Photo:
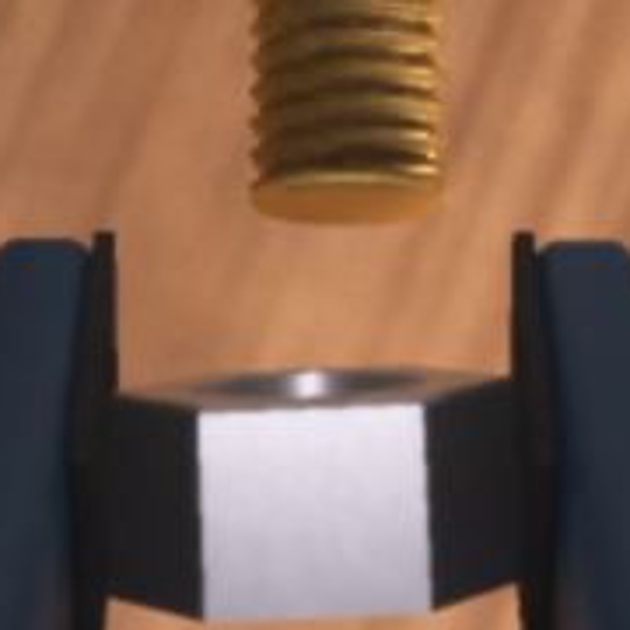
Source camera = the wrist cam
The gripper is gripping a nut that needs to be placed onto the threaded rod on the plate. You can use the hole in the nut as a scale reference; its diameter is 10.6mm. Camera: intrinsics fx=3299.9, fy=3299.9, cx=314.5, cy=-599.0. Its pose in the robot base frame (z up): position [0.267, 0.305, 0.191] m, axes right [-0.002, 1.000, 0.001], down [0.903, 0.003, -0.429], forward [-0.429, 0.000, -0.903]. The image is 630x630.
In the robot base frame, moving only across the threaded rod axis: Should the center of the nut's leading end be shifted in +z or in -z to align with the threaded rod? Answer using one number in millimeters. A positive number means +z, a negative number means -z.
-12.7
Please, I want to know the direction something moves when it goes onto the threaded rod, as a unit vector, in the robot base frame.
[-1.00, 0.00, 0.00]
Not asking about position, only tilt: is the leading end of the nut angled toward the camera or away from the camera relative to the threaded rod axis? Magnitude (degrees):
toward, 14 deg
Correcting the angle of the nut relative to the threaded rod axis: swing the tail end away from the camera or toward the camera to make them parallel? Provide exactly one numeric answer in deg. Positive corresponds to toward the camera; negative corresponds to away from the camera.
14
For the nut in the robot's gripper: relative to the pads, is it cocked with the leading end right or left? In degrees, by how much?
left, 2 deg
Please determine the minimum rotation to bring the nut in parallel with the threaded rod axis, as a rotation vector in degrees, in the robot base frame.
[0, -14, -2]
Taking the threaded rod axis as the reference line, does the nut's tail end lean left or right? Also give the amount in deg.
right, 2 deg
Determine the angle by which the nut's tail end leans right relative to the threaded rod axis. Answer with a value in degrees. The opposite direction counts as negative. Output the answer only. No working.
2
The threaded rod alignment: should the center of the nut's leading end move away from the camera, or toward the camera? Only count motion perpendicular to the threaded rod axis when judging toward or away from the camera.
away
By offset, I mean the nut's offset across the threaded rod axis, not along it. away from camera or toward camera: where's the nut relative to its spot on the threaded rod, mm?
toward camera, 12.7 mm
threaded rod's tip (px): [348, 207]
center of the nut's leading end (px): [309, 384]
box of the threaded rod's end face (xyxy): [251, 186, 446, 227]
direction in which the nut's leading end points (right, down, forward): [-0.04, -0.98, 0.20]
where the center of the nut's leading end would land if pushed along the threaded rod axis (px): [310, 148]
